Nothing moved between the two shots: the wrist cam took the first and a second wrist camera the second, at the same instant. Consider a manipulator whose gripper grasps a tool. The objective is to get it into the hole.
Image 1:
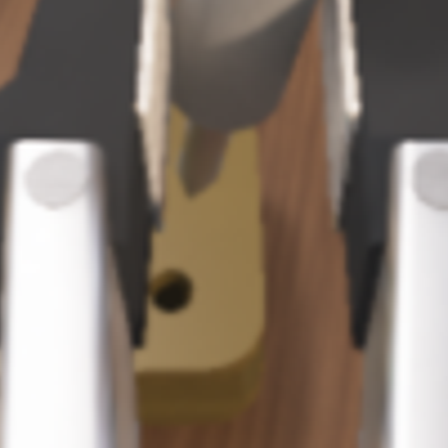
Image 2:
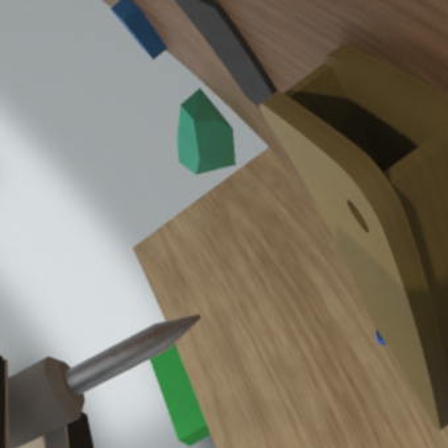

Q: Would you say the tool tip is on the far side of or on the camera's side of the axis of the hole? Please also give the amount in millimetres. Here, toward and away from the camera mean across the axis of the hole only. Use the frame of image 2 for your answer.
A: Camera's side, 5.1 mm
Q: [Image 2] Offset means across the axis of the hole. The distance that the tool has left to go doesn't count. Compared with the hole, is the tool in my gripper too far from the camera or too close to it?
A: It's too close to the camera.
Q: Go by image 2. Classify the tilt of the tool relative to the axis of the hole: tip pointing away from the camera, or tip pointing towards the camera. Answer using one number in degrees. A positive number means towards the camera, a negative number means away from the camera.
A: -8
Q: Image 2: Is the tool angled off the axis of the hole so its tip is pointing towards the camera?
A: No
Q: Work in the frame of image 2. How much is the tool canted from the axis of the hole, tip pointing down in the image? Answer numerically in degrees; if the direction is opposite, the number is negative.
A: 5
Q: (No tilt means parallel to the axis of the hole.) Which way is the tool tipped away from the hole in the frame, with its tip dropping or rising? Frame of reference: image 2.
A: dropping
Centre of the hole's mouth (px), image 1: (171, 290)
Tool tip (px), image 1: (190, 197)
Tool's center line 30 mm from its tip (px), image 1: (225, 69)
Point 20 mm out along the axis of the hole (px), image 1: (163, 228)
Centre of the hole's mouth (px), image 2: (358, 216)
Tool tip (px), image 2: (200, 316)
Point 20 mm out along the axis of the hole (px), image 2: (270, 276)
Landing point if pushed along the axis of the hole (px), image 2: (358, 207)
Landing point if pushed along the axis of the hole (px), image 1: (199, 310)
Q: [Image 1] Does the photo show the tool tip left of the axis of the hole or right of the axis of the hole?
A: Right
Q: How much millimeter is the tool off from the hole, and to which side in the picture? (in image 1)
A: 3.9 mm to the right
